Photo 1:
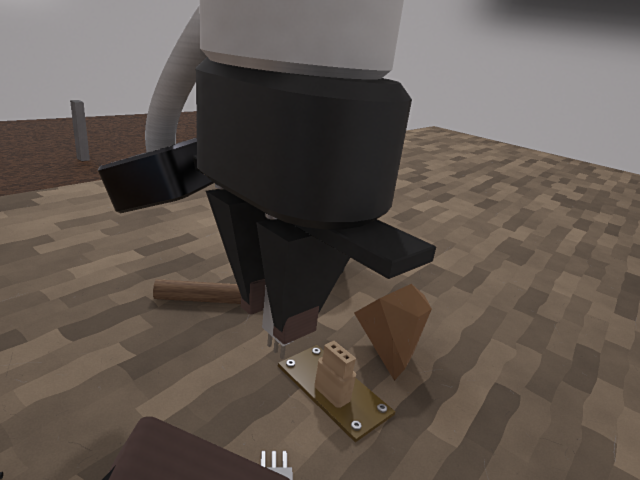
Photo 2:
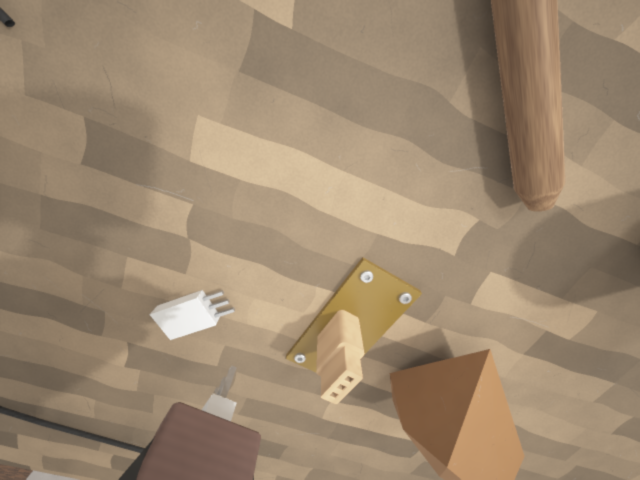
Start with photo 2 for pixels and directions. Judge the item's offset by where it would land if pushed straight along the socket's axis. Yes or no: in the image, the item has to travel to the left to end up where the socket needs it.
No
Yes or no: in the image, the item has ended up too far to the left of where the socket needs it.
Yes
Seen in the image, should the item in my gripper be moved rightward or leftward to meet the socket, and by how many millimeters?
Rightward, 37 mm
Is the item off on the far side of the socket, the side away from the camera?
No
